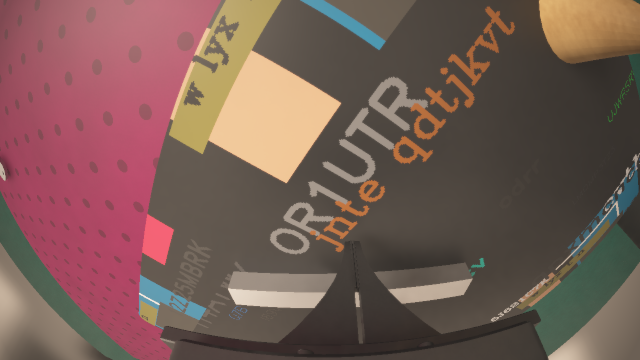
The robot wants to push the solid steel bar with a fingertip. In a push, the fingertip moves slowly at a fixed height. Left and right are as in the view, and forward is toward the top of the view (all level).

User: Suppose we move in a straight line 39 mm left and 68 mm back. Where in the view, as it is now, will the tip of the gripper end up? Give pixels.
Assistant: (280, 315)

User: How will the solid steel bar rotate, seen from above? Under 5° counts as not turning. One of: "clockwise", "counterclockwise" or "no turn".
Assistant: counterclockwise

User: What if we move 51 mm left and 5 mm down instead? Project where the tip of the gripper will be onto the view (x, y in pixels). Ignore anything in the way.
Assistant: (243, 234)
